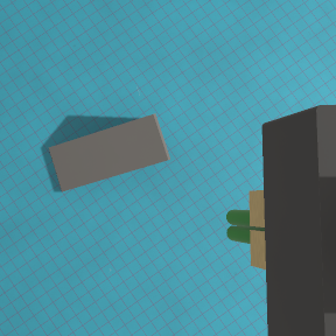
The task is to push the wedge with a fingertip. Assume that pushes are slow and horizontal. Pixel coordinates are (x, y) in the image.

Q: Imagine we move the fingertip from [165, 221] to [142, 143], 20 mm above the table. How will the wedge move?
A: It slides, and turns counterclockwise by about 30° (seen from above).
